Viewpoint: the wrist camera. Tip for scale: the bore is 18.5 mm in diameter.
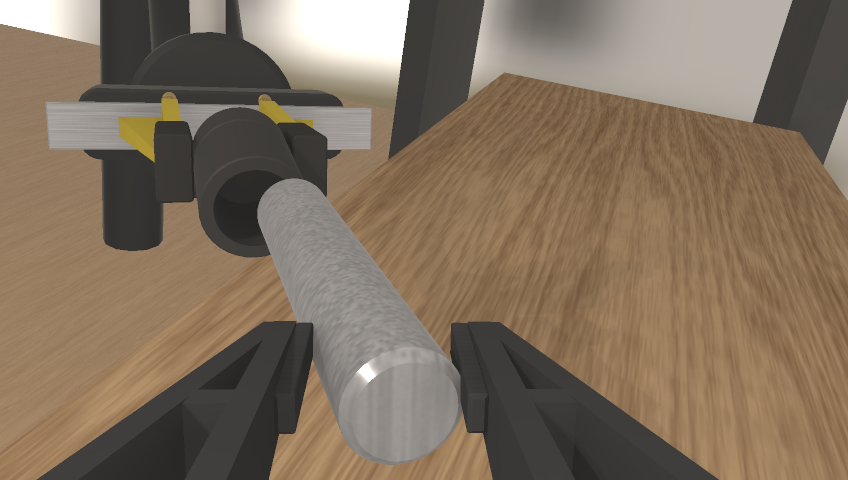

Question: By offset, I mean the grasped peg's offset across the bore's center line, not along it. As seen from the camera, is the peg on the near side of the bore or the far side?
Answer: far

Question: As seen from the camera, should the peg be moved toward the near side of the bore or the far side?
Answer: near

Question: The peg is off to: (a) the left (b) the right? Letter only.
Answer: b

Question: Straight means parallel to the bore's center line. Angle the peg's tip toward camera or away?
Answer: toward

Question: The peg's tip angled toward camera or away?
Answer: away

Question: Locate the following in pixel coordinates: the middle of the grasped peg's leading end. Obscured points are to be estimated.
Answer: (292, 211)

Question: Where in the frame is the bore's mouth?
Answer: (255, 208)

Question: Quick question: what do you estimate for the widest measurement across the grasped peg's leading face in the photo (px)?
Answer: 59 px

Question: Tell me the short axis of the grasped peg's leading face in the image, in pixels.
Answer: 56 px

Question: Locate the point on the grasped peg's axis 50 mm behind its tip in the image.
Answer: (337, 291)

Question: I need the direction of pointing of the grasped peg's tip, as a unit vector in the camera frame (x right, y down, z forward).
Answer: [-0.30, -0.31, 0.90]

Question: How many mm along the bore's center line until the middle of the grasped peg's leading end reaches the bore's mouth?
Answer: 2.8 mm

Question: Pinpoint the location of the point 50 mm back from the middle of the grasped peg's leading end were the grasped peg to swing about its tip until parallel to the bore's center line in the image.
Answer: (337, 328)

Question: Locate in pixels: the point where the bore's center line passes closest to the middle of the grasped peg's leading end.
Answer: (257, 213)

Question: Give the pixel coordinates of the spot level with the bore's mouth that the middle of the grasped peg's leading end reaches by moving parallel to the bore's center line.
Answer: (290, 206)
